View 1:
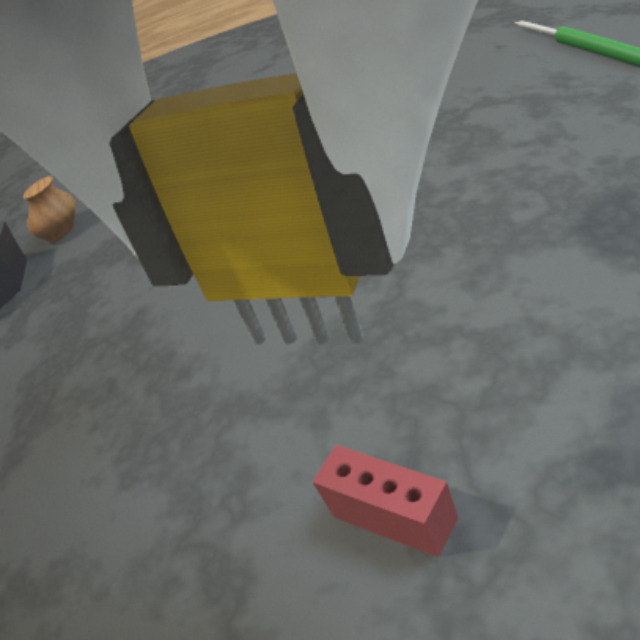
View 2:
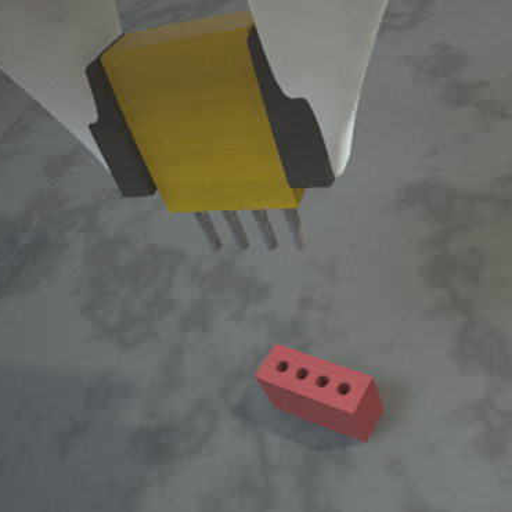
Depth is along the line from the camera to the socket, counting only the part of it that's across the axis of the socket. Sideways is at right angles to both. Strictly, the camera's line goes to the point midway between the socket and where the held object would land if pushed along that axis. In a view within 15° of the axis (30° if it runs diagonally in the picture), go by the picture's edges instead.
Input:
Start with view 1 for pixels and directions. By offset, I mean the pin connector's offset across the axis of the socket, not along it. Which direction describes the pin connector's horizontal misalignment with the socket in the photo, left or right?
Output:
Left

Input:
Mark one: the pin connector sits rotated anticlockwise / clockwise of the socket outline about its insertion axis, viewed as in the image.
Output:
anticlockwise

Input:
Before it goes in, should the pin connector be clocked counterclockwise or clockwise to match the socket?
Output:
clockwise

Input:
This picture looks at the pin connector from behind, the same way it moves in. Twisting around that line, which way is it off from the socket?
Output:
Counterclockwise.
